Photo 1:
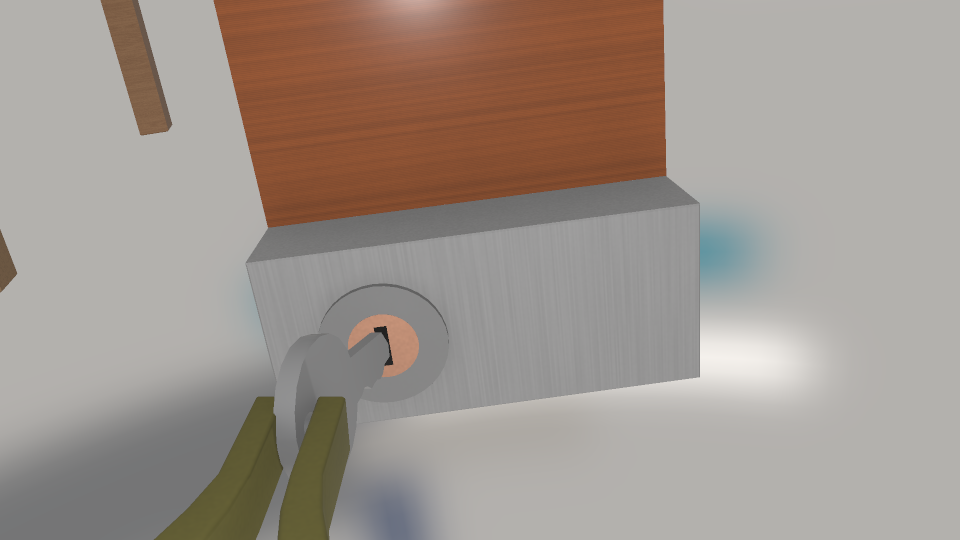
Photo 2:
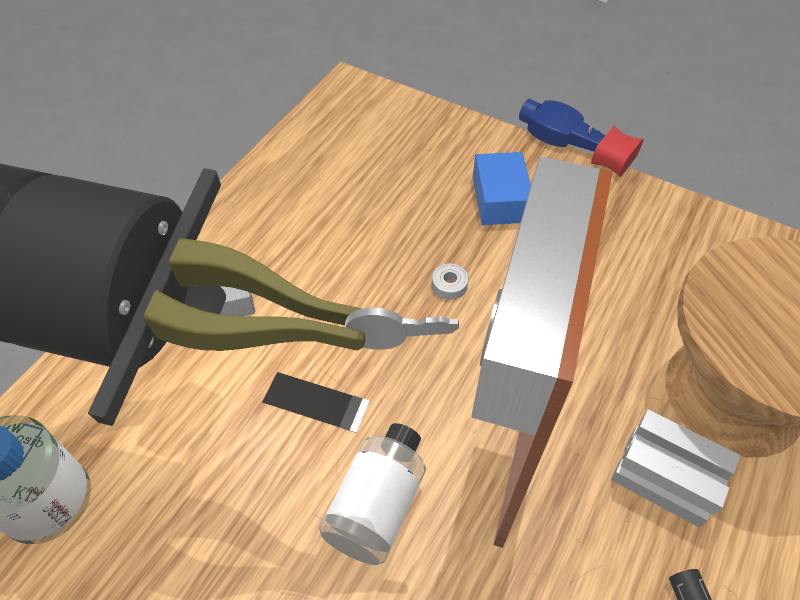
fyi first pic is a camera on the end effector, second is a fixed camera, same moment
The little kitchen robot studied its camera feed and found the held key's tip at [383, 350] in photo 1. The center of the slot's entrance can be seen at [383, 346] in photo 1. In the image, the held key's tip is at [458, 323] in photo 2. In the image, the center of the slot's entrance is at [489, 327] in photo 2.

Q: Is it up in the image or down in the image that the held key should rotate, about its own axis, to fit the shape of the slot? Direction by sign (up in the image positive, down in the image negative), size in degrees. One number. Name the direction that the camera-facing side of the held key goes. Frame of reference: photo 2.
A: 0.6
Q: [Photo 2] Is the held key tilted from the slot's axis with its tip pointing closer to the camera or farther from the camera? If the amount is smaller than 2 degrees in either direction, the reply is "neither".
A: closer
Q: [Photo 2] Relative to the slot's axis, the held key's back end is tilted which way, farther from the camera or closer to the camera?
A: farther
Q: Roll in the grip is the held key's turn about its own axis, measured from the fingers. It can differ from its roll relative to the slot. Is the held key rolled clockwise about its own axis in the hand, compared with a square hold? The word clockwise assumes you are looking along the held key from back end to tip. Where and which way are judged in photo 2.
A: no
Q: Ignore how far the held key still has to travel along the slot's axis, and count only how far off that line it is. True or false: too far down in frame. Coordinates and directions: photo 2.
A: True
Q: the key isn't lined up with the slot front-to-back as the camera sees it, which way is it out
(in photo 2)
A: back, away from the camera
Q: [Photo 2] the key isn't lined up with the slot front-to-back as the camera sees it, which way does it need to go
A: forward, toward the camera
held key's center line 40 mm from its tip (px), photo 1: [289, 436]
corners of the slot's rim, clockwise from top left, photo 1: [373, 327], [386, 325], [393, 364], [380, 366]
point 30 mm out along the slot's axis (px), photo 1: [373, 429]
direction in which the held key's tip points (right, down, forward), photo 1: [0.19, -0.19, 0.96]
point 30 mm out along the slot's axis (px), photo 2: [405, 305]
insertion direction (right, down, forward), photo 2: [0.96, 0.24, -0.17]
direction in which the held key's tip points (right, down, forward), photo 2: [0.98, -0.08, -0.20]
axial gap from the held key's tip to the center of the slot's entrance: 11.0 mm
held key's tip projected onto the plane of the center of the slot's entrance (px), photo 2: [489, 331]
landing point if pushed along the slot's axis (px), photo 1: [386, 324]
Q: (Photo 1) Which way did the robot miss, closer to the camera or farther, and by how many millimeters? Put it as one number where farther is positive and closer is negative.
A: -5.0 mm
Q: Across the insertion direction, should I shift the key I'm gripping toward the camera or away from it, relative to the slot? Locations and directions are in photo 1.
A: I should shift it away from the camera.
